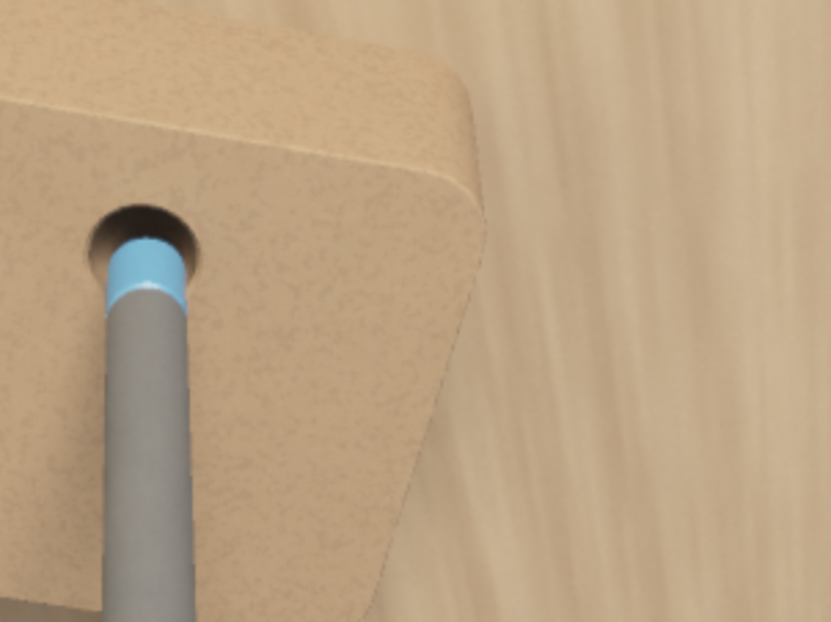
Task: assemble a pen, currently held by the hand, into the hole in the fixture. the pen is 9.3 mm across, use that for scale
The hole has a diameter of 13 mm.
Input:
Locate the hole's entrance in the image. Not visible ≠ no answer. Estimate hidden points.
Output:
(142, 261)
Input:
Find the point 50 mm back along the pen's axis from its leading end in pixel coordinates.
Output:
(148, 547)
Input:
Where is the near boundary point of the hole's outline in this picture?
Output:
(147, 209)
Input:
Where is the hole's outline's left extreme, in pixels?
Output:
(88, 254)
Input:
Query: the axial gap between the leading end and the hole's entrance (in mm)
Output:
2.7 mm
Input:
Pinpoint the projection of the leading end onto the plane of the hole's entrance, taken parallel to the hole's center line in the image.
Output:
(147, 258)
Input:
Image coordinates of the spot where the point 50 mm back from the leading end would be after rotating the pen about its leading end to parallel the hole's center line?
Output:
(120, 540)
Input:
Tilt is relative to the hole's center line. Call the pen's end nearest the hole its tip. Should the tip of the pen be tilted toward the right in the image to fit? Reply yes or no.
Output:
yes
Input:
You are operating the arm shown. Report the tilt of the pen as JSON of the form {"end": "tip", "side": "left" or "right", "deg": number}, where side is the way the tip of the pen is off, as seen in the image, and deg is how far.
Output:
{"end": "tip", "side": "left", "deg": 3.4}
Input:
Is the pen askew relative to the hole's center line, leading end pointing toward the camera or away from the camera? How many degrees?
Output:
Toward, 0.6 degrees
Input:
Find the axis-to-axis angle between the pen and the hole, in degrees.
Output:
3.4 degrees
